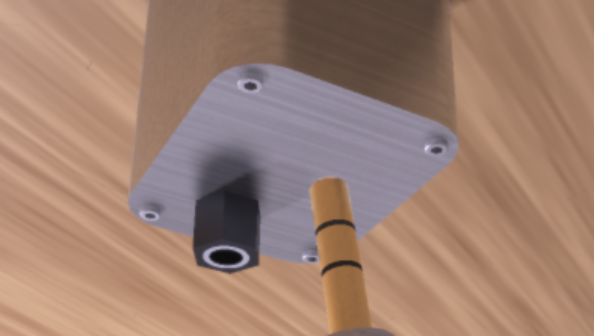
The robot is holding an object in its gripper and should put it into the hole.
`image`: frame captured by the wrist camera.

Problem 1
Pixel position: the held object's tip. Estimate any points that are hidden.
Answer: [327, 184]
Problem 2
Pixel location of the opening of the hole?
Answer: [226, 257]
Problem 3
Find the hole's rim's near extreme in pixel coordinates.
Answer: [225, 248]
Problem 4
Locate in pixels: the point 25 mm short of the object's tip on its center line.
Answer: [349, 319]
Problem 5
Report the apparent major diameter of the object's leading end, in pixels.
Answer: 27 px
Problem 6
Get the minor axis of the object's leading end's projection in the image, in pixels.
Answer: 16 px
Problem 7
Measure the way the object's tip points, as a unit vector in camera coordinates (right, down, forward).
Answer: [-0.13, -0.87, 0.48]
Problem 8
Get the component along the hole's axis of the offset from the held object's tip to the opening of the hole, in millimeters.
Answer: 3.5 mm
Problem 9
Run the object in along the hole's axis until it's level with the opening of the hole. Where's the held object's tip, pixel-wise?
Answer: [327, 166]
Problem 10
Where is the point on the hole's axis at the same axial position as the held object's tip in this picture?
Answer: [225, 273]
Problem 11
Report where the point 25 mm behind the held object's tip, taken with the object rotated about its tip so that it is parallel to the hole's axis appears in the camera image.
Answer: [327, 324]
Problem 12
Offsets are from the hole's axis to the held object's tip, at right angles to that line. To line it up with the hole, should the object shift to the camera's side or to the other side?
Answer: the other side
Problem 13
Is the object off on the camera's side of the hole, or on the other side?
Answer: the camera's side
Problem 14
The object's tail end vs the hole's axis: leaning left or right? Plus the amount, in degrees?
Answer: Right, 7°
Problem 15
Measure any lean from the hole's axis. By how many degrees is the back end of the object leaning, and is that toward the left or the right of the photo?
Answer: 7°, toward the right.
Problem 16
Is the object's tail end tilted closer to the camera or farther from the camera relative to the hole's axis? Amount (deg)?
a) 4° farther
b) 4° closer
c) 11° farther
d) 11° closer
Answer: b
